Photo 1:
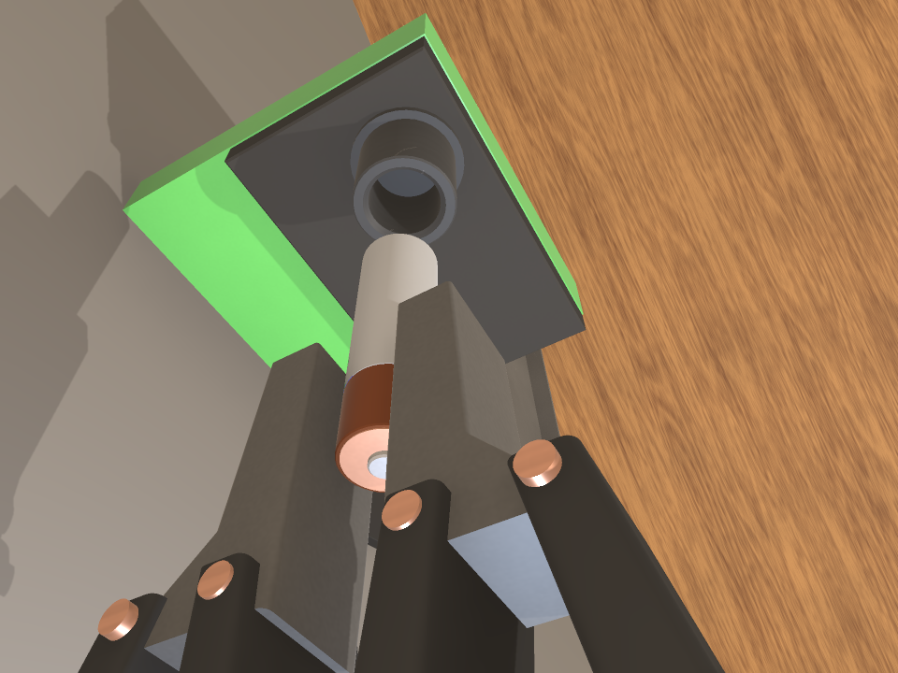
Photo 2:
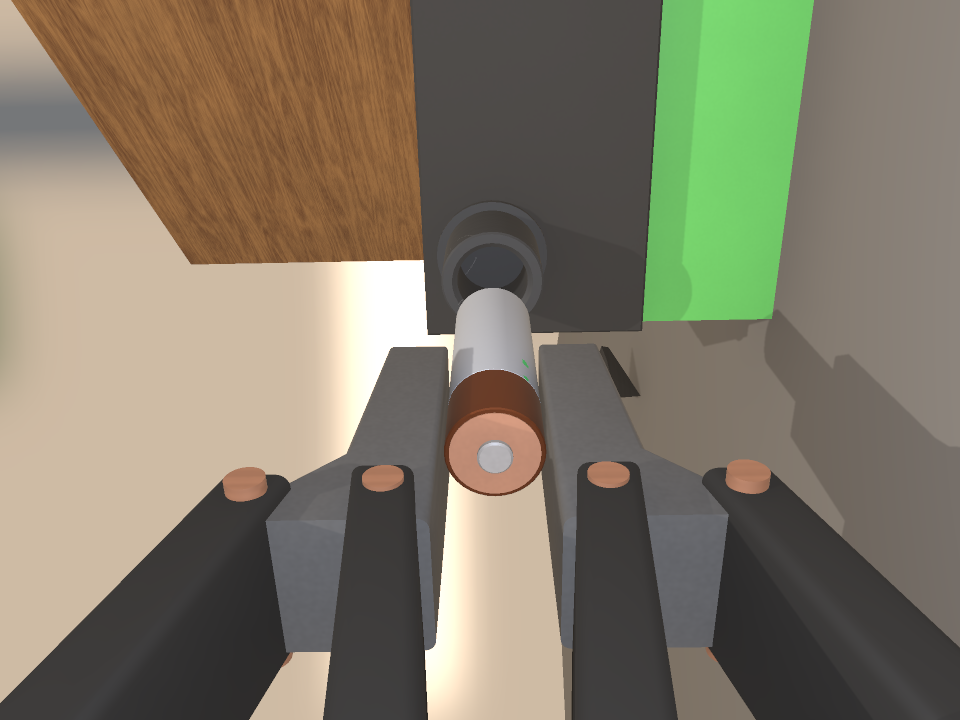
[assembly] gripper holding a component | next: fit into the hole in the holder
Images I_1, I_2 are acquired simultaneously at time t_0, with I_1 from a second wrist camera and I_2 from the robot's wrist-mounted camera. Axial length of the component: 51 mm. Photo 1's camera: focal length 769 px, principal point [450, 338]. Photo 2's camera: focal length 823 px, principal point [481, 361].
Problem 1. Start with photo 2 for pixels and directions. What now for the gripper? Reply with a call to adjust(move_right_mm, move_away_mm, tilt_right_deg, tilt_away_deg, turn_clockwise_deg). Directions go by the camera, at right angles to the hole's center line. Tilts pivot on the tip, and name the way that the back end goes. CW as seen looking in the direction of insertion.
adjust(0.1, -0.1, 0, 0, 0)

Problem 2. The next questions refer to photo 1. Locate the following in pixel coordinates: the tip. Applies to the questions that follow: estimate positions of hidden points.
[400, 264]

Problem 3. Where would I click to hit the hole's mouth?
[404, 205]

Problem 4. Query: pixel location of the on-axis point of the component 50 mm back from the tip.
[385, 461]

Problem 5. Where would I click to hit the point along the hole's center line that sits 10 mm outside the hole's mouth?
[402, 229]

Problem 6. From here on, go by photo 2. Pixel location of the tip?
[492, 322]

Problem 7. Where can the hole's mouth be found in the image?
[492, 282]

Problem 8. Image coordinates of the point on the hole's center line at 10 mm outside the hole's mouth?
[492, 297]

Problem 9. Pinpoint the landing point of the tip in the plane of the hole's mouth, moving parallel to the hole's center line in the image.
[492, 282]

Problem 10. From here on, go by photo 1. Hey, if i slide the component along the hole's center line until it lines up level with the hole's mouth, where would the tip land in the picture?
[404, 204]
